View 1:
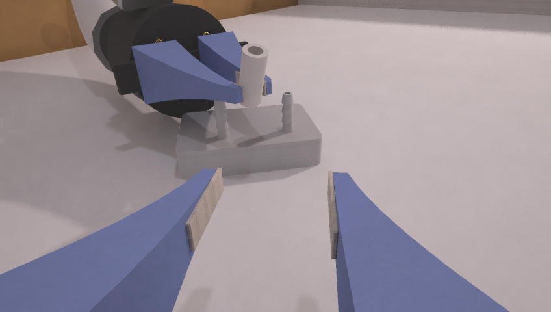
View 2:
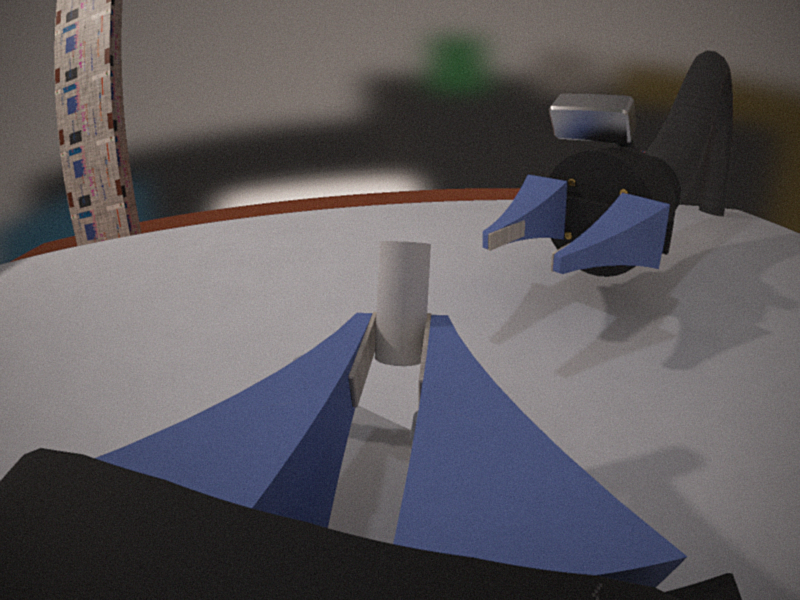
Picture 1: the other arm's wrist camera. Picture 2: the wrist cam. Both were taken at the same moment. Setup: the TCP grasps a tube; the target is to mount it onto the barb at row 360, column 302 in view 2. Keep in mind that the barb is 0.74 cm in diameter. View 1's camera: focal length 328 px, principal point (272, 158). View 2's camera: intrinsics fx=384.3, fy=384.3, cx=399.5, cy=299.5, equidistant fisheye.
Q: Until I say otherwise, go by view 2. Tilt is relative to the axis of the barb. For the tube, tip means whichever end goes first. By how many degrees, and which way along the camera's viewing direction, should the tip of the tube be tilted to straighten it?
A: 18° away from the camera

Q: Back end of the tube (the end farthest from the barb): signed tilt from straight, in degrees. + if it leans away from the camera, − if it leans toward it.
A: 18°

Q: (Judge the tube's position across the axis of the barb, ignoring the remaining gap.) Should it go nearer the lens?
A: No

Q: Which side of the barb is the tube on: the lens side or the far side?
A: the lens side

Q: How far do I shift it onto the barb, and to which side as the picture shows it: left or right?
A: 25.9 mm to the left

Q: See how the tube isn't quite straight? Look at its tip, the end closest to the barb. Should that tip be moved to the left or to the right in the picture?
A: Right
